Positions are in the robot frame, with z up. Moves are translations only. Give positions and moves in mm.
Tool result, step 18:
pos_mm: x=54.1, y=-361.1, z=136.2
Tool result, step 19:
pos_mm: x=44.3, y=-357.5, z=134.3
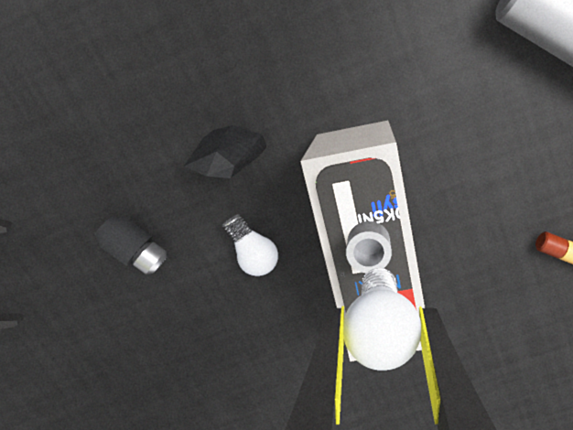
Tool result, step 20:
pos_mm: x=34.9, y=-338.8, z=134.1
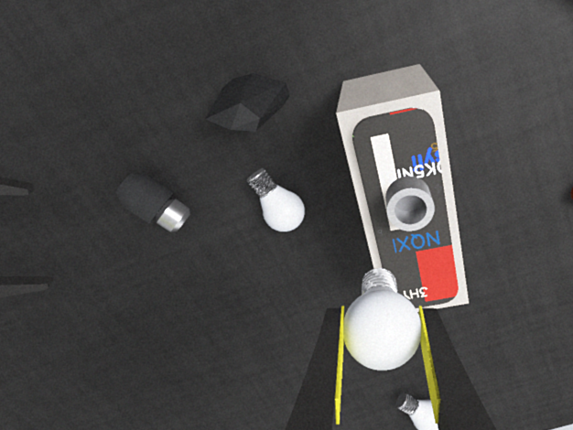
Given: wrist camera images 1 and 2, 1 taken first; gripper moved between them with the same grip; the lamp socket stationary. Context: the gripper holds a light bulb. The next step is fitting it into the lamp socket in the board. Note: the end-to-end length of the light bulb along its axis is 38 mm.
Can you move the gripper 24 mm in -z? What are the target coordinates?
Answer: x=34.9, y=-338.8, z=110.1
